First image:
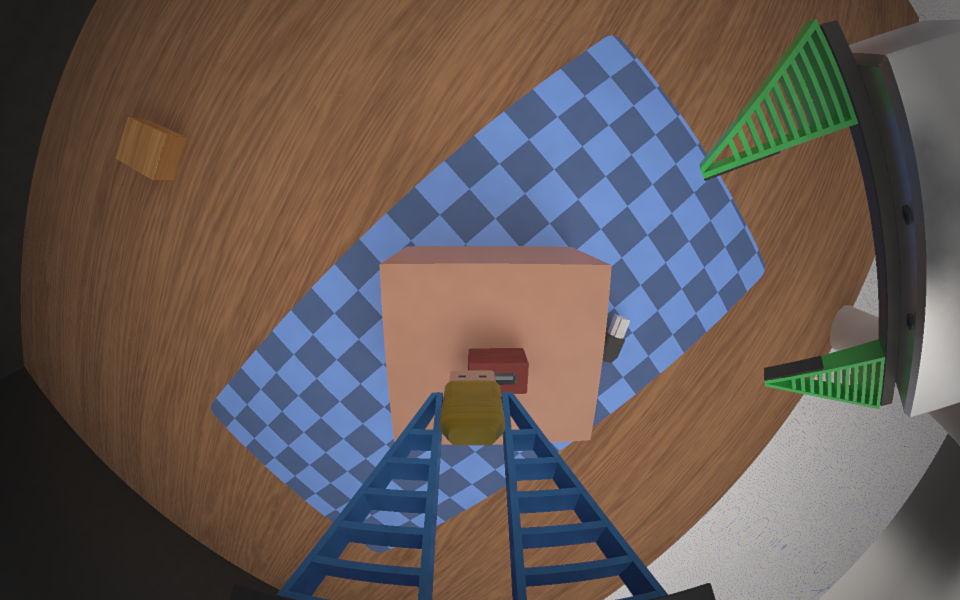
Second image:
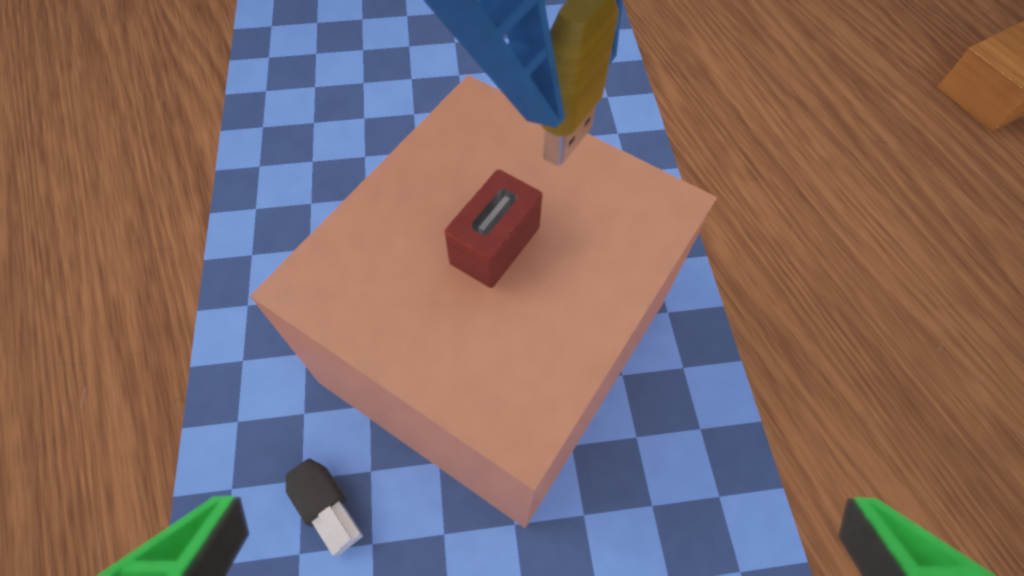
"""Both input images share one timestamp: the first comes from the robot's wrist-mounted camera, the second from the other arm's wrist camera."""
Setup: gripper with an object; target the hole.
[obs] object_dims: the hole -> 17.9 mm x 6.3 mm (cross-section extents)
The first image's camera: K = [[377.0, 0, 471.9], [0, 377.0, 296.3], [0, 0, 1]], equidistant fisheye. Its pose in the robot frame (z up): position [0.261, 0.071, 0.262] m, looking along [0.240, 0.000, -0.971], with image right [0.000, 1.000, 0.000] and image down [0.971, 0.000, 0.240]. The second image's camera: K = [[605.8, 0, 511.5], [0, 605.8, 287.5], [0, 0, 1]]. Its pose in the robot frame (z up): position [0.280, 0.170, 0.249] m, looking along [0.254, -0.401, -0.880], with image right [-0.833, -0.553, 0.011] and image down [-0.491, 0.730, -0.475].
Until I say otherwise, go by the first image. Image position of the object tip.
[472, 377]

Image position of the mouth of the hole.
[498, 378]

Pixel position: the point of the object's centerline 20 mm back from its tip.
[472, 402]

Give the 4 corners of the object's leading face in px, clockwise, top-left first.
[449, 370], [494, 370], [494, 383], [450, 383]

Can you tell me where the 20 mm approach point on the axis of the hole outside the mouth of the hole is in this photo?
[501, 399]

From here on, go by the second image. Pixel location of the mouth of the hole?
[494, 211]

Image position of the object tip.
[567, 141]

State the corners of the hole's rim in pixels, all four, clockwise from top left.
[502, 186], [519, 196], [486, 237], [468, 226]

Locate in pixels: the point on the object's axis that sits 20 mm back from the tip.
[575, 81]

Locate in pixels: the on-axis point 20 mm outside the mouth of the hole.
[493, 168]

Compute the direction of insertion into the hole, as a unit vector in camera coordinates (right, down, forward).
[-0.01, 0.47, 0.88]

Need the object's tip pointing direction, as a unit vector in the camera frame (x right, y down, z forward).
[-0.01, 0.47, 0.88]

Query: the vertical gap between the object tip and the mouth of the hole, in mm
28.7

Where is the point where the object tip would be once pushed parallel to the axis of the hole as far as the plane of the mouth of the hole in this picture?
[558, 206]

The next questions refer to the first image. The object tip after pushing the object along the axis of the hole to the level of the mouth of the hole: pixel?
[472, 350]

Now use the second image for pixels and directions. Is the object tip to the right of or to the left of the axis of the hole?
Right

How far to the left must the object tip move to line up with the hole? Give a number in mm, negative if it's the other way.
+19.3

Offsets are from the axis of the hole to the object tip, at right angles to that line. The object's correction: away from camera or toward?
Toward the camera.

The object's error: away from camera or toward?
Away from the camera.

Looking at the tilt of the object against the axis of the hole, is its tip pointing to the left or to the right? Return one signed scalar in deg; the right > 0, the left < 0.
0

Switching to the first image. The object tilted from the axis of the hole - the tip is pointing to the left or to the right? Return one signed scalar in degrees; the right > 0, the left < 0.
0
